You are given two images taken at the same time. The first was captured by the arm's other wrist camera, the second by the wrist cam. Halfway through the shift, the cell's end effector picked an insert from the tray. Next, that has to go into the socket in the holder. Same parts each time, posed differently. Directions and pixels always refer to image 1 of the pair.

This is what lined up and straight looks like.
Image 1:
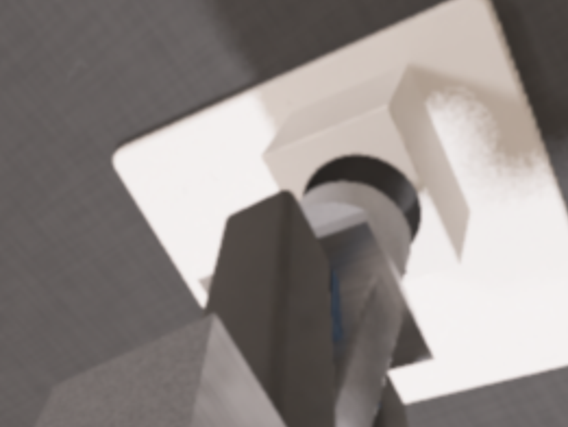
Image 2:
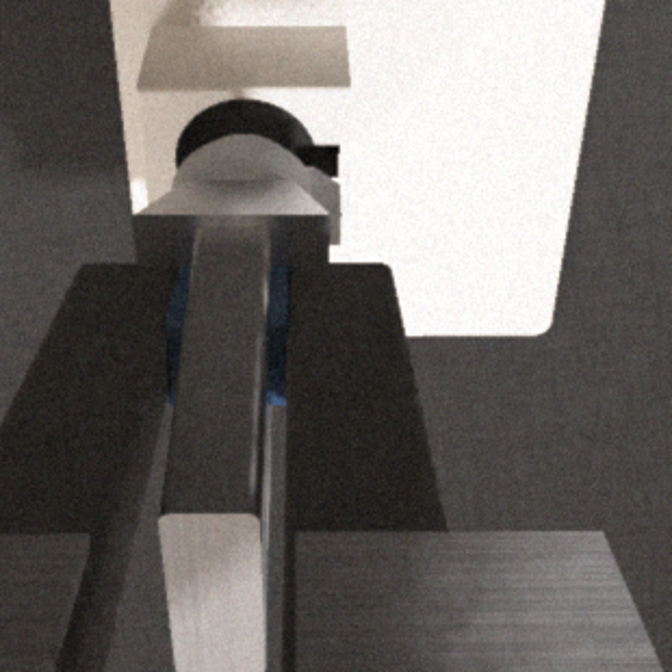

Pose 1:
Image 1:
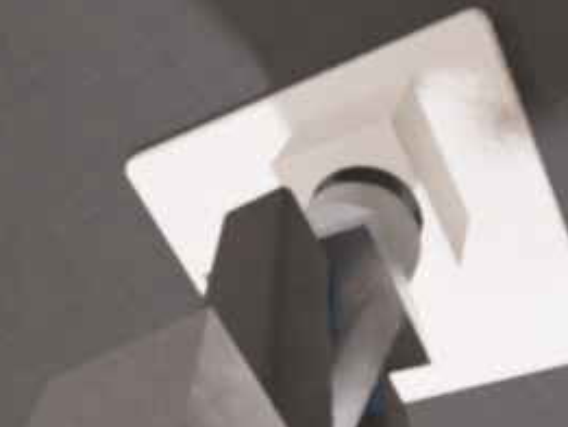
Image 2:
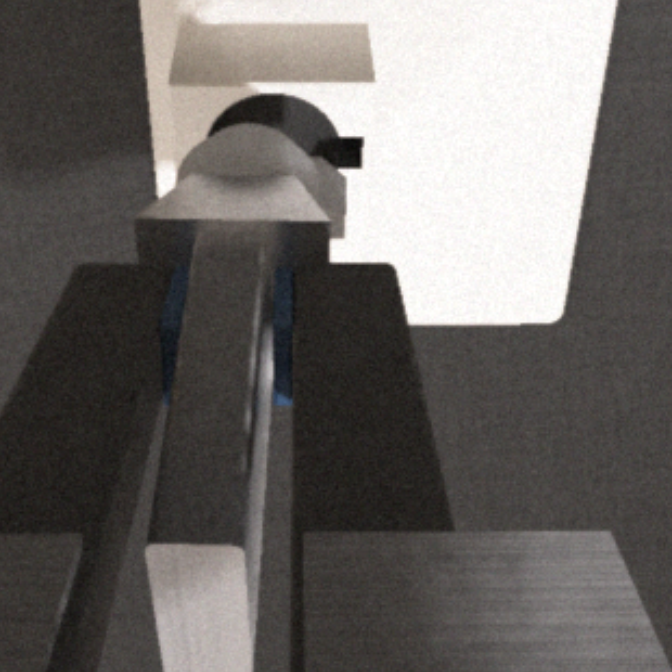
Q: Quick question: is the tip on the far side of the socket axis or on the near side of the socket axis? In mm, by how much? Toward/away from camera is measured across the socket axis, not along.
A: Near side, 5.3 mm

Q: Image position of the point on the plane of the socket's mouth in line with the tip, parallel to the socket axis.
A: [379, 198]
